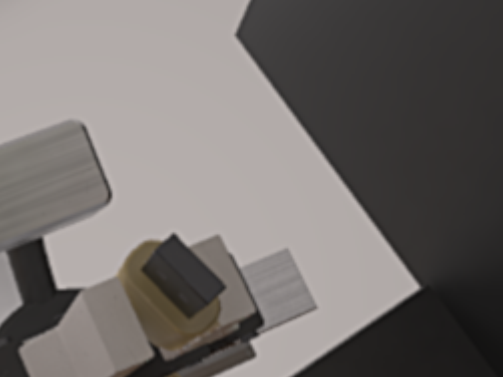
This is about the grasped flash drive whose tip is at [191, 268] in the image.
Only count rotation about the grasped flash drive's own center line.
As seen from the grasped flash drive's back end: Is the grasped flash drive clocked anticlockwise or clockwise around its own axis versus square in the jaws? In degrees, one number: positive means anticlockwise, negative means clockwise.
-20

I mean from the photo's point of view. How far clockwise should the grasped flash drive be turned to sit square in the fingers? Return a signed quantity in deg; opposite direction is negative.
20

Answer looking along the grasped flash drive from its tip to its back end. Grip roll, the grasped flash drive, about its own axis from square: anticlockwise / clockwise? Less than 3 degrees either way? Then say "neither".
Anticlockwise
